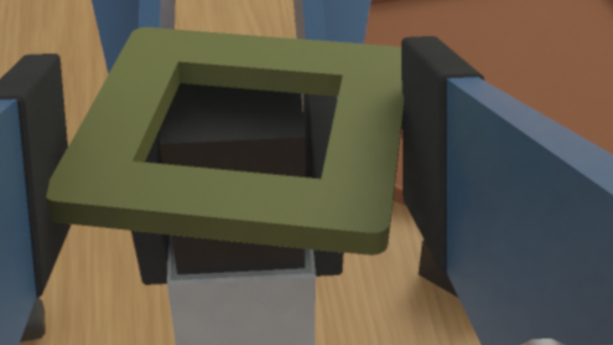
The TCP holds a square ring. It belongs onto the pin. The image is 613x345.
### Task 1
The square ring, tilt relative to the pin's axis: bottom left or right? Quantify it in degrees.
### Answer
left, 1°

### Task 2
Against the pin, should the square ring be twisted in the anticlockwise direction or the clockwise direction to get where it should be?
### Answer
anticlockwise

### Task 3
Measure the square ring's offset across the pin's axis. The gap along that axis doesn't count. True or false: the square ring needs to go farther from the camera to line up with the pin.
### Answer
True

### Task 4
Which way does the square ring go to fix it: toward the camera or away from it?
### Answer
Away from the camera, 16.6 mm.

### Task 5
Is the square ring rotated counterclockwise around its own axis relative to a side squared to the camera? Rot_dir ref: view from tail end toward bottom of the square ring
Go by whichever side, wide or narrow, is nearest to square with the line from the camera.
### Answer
no

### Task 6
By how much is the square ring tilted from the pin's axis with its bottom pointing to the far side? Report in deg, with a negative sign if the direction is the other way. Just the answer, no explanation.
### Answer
-8

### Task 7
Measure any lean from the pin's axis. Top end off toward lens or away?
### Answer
away

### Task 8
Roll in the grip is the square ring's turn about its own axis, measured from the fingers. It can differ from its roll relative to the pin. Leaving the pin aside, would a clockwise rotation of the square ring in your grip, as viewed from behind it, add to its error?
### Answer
Yes

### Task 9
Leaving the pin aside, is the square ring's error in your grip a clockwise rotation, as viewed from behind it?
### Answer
Yes
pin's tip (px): (231, 91)
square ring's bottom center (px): (244, 137)
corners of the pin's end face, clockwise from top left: (164, 50), (296, 45), (305, 137), (159, 143)
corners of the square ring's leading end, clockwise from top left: (137, 47), (408, 68), (386, 258), (43, 223)
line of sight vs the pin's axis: 48°
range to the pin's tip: 17.2 cm
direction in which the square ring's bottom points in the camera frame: [0.00, 0.83, 0.56]
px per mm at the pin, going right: 6.0
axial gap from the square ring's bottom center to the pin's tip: 5.3 mm
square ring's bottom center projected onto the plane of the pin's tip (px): (245, 162)
